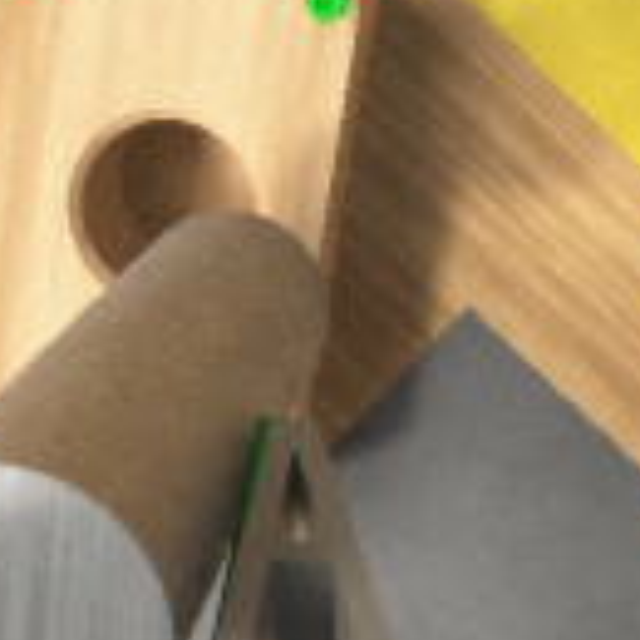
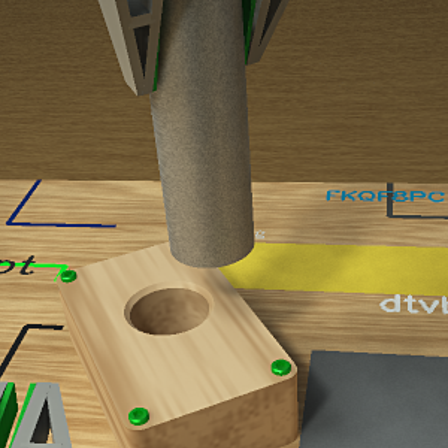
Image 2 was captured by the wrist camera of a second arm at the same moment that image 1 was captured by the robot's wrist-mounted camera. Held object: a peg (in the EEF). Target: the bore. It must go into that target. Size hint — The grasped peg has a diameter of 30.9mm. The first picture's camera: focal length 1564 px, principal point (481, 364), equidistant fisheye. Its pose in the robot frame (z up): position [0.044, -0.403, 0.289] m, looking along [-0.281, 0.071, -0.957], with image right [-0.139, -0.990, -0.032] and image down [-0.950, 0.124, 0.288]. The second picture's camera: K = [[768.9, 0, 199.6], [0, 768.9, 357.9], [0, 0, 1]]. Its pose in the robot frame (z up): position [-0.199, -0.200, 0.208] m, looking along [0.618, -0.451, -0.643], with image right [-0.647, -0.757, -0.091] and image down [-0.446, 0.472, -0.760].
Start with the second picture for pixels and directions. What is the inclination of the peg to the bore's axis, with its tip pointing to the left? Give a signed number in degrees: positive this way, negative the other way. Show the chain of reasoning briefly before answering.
Tip at (212, 244)
50 mm back along its center line: (199, 111)
If it were straight, that would be at (199, 111)
The difference has a component of 0.0 px to the left
At about 3.1 px/mm, that's 0.0 / 3.1 = 0.0 mm
Its rear end leans asin(0.0 / 50) = 0° that way
So: 0

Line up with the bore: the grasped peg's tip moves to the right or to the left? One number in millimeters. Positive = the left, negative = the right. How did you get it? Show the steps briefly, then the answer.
Tip at (212, 244), bore at (168, 306)
Gap along the axis ≈ 26.4 mm
Pushed straight in, it lands at (217, 303)
Its miss has a component of 48.9 px to the right
Scale that way ≈ 2.58 px/mm
Offset = 48.9 / 2.58 = 19.0 mm
So: 19.0
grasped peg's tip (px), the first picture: (230, 308)
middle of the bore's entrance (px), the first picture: (165, 211)
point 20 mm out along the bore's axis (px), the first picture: (136, 235)
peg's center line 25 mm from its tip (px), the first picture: (197, 354)
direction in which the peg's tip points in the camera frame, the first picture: [0.03, -0.29, 0.96]
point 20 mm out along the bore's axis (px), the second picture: (162, 263)
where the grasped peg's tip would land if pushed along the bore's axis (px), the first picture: (259, 268)
